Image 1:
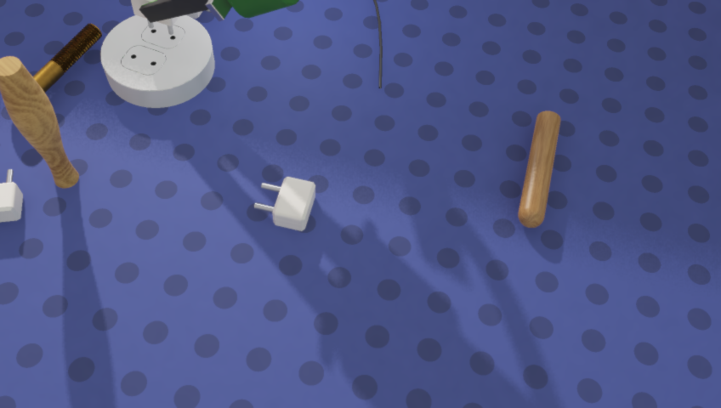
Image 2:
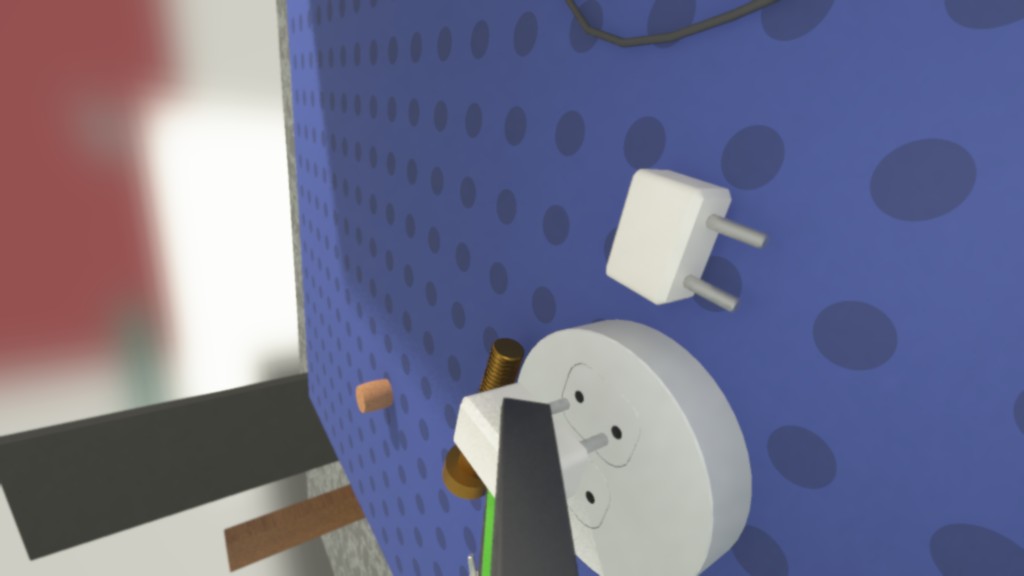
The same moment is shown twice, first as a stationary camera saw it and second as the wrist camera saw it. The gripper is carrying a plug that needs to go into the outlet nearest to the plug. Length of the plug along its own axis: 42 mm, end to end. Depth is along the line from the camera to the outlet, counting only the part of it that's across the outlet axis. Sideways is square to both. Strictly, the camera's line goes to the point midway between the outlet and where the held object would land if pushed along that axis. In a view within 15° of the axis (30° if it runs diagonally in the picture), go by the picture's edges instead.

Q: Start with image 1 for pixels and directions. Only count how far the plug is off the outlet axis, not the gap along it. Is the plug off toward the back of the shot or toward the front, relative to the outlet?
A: Toward the front

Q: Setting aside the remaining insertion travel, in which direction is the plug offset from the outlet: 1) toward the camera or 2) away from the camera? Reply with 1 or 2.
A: 1

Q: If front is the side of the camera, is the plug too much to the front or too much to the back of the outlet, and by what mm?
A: Too much to the front, 1 mm.
